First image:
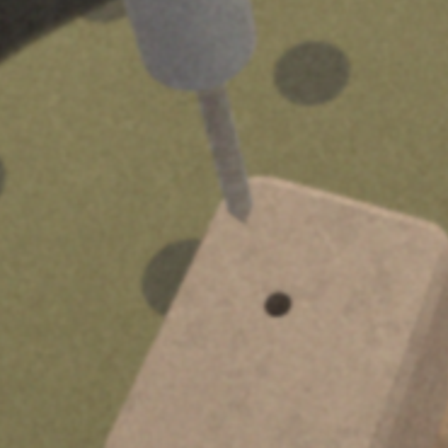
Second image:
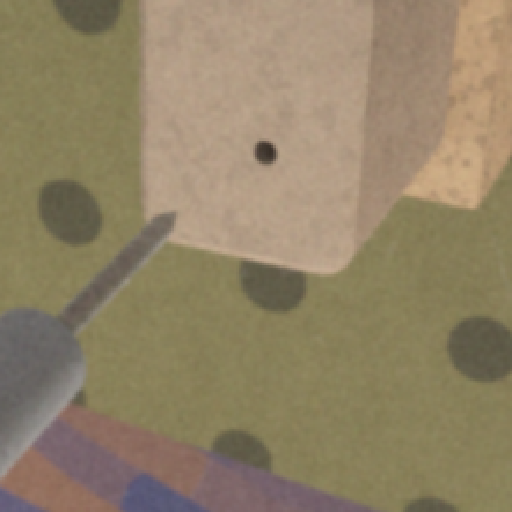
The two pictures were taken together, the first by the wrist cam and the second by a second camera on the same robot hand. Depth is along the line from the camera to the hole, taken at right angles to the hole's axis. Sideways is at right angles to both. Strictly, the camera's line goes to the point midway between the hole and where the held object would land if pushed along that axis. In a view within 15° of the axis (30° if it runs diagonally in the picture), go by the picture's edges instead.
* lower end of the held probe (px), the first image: (244,222)
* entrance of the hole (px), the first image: (278,304)
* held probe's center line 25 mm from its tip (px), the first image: (196,35)
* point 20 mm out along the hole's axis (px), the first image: (256,196)
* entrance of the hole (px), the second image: (265,152)
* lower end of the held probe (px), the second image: (175,212)
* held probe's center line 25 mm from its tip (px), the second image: (31,361)
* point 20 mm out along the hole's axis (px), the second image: (175,238)
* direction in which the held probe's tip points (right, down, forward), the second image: [0.28, -0.57, 0.77]
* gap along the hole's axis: 20.0 mm
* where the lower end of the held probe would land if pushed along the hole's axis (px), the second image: (266,128)
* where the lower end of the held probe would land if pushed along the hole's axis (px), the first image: (267,329)

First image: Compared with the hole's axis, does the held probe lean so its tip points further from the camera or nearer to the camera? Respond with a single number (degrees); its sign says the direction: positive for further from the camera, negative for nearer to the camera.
-1

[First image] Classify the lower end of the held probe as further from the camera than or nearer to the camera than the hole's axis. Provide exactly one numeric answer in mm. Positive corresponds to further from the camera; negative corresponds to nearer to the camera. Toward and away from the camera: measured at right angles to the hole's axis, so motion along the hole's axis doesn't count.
-1.8

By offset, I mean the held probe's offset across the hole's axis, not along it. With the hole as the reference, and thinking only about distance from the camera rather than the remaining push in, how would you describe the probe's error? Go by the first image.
Closer to the camera than the target

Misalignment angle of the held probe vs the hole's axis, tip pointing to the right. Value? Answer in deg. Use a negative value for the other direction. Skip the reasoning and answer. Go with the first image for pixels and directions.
1

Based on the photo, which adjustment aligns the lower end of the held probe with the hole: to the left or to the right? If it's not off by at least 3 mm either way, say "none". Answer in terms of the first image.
none

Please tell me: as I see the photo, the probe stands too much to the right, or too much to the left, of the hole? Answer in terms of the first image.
Too much to the left

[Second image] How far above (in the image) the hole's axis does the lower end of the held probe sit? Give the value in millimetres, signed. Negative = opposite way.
2.2

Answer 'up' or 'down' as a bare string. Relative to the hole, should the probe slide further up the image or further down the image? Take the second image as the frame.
down
